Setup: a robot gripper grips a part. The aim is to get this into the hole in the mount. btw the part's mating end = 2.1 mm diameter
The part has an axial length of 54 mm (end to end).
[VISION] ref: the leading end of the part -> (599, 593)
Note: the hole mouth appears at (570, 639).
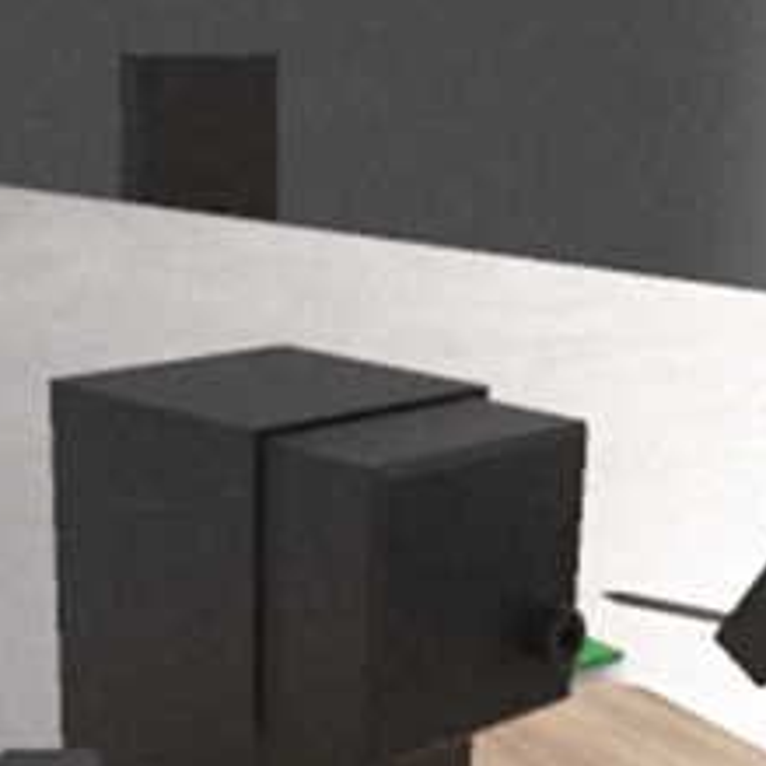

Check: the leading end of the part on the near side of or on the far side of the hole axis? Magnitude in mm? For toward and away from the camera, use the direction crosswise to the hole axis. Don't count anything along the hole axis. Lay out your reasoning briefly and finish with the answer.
Tip at (599, 593), hole at (570, 639)
Gap along the axis ≈ 4.5 mm
Pushed straight in, it lands at (573, 586)
Its miss has a component of 11.5 px to the near side
Scale that way ≈ 4.15 px/mm
Offset = 11.5 / 4.15 = 2.8 mm
Answer: near side, 2.8 mm
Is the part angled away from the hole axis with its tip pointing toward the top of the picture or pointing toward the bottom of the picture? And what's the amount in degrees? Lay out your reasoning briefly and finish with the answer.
Tip at (599, 593)
10 mm back along its center line: (662, 605)
If it were straight, that would be at (659, 610)
The difference has a component of 5.0 px toward the top of the picture
At about 7.49 px/mm, that's 5.0 / 7.49 = 0.7 mm
Its rear end leans asin(0.7 / 10) = 4° that way, so its tip points toward the bottom of the picture
Answer: down, 4°
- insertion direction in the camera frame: [-0.72, -0.26, 0.65]
